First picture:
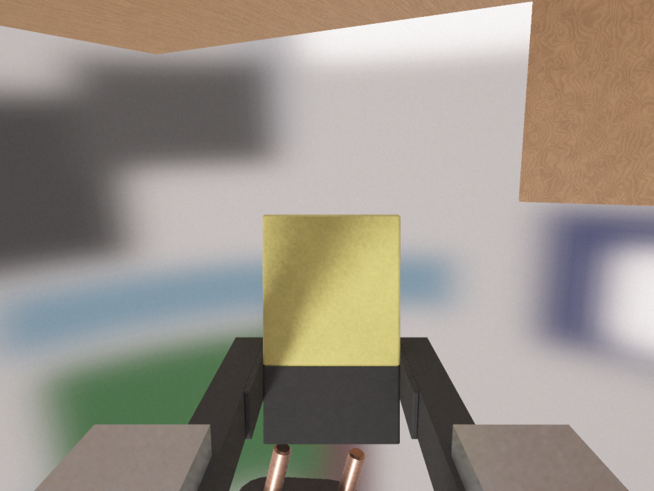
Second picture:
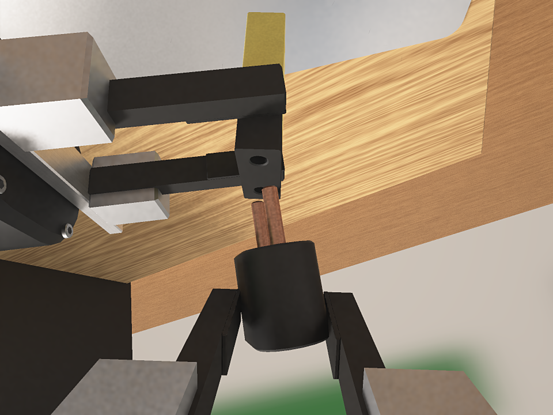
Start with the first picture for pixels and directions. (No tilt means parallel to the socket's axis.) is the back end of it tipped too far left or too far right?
left
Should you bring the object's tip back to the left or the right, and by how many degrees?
The left, 13.3°
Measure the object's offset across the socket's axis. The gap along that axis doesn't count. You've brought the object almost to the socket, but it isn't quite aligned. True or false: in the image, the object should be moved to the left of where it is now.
False
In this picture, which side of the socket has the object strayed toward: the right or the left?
It has strayed toward the left.
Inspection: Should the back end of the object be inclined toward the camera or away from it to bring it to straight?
The back end should be inclined 11.3° toward the camera.
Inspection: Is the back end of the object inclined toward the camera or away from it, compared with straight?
The back end is inclined 11.3° away from the camera.
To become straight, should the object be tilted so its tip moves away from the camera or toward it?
It should be tilted so its tip moves away from the camera.
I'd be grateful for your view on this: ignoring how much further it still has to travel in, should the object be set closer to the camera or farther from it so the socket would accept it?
closer
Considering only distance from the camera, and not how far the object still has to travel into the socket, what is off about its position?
It is too far from the camera
